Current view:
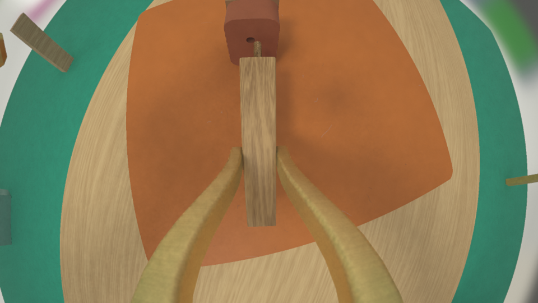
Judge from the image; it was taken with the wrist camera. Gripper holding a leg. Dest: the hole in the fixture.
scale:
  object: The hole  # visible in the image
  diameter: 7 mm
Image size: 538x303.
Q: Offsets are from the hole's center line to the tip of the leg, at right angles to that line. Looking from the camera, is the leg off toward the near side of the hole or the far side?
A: Near side

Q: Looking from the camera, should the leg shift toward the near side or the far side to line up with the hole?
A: Far side

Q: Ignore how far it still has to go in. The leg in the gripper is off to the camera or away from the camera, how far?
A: To the camera, 5.9 mm.

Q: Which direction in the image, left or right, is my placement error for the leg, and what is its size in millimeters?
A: Right, 5.4 mm

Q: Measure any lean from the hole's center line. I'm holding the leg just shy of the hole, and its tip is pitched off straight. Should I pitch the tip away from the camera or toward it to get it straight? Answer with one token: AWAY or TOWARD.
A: AWAY
